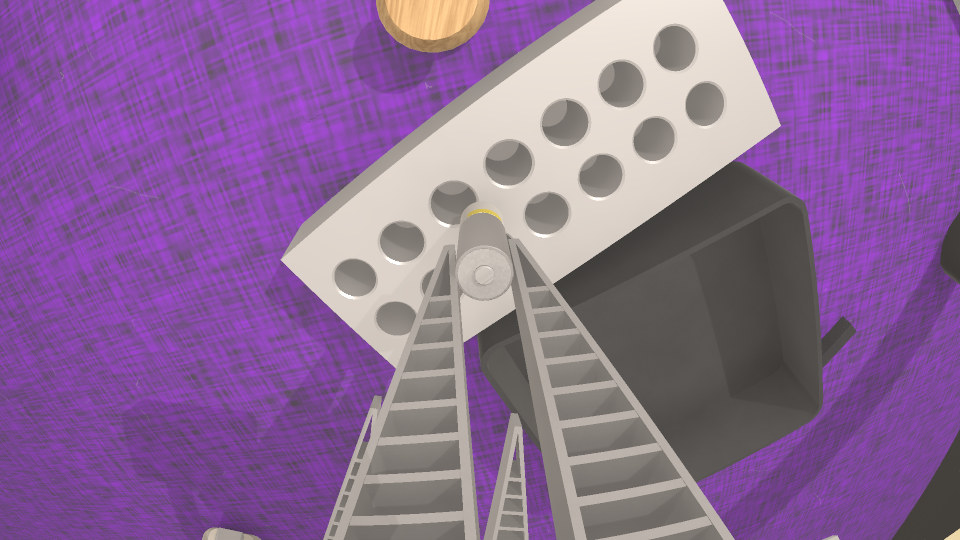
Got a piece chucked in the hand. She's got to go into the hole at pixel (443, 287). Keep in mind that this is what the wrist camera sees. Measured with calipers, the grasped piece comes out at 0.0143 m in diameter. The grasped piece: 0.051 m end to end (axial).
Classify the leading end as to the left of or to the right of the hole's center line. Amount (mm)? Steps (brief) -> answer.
Leading end at [481, 221], hole at [443, 287]
Gap along the axis ≈ 1.2 mm
Pushed straight in, it lands at [481, 220]
Its miss has a component of 43.7 px to the right
Scale that way ≈ 2.88 px/mm
Offset = 43.7 / 2.88 = 15.2 mm
=> Right, 15.2 mm
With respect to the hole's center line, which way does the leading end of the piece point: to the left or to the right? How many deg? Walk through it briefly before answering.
Leading end at [481, 221]
50 mm back along its center line: [484, 274]
If it were straight, that would be at [496, 301]
The difference has a component of 10.3 px to the left
At about 4.09 px/mm, that's 10.3 / 4.09 = 2.5 mm
Its rear end leans asin(2.5 / 50) = 3° that way, so its leading end points to the right
=> Right, 3 degrees
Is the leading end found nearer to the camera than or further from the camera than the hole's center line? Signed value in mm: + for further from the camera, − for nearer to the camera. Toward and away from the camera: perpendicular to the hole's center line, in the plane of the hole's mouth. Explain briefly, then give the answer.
Leading end at [481, 221], hole at [443, 287]
Gap along the axis ≈ 1.2 mm
Pushed straight in, it lands at [481, 220]
Its miss has a component of 63.6 px nearer to the camera
Scale that way ≈ 2.56 px/mm
Offset = 63.6 / 2.56 = 24.8 mm
=> -24.8
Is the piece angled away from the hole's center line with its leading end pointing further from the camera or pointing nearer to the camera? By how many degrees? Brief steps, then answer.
If it were straight, the piece would be seen about 23° from end-on
It's seen about 15° from end-on
Its rear end leans 23 - 15 = 8° nearer to the camera, so its leading end points further from the camera
=> Further, 8 degrees
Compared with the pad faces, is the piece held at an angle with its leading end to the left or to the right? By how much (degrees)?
Right, 3 degrees
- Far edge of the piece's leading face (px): [482, 242]
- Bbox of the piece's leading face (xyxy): [460, 201, 502, 242]
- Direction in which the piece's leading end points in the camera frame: [-0.01, -0.35, 0.94]
